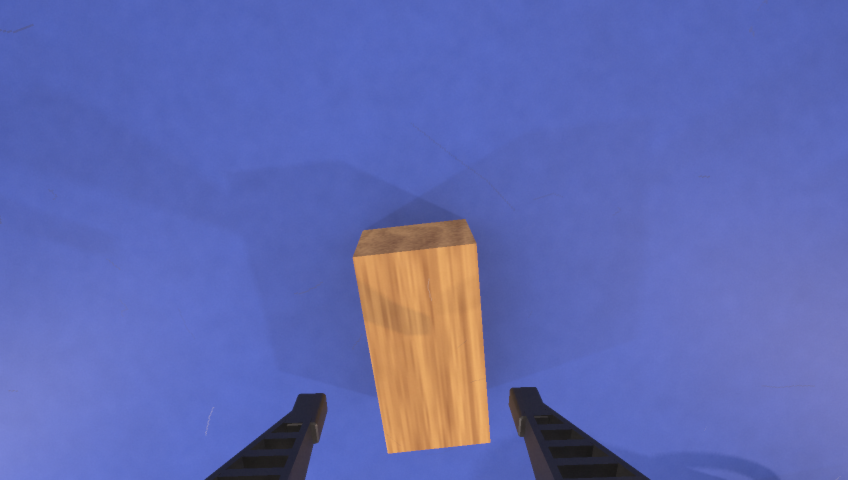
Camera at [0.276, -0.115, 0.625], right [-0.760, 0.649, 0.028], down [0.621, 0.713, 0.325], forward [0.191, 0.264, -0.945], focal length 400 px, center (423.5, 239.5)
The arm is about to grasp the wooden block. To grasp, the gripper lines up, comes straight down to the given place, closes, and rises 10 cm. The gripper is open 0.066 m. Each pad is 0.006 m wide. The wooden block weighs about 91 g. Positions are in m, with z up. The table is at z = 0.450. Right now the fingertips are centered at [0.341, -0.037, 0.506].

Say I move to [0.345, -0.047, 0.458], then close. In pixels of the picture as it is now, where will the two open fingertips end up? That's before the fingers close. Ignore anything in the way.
[325, 321] and [465, 318]

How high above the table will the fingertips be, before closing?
0.008 m

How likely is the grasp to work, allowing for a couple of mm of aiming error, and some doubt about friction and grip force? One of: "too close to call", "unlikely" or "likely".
unlikely

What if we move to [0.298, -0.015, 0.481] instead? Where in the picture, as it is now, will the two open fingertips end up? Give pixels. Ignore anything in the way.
[451, 334] and [609, 330]

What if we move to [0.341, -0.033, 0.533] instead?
[317, 472] and [536, 465]

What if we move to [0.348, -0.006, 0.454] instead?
[381, 373] and [510, 369]

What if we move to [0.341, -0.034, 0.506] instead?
[331, 406] and [512, 400]
